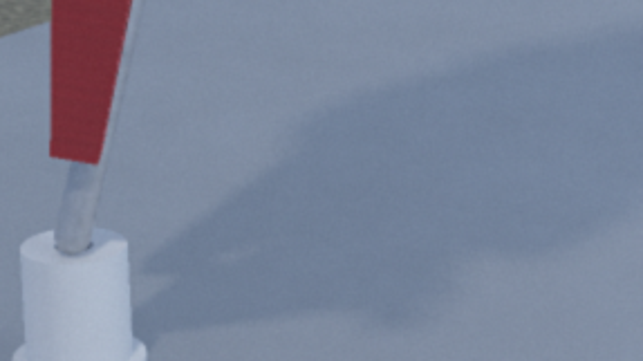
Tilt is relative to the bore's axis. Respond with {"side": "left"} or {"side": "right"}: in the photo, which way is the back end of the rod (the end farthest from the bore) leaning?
{"side": "right"}

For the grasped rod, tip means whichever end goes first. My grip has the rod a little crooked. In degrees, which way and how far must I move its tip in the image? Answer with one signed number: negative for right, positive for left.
-16°

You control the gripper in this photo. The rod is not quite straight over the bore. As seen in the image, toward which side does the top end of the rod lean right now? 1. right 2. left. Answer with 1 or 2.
1

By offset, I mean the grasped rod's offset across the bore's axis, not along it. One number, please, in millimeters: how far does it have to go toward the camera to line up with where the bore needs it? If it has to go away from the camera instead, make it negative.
-4.5 mm

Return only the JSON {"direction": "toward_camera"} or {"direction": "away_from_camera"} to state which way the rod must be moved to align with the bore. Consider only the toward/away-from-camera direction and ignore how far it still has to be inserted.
{"direction": "away_from_camera"}

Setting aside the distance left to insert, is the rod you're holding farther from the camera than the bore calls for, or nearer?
Nearer

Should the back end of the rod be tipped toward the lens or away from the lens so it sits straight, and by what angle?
Toward the lens, 15°

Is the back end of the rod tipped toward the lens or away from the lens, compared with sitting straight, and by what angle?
Away from the lens, 15°

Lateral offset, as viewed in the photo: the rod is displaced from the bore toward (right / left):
Left
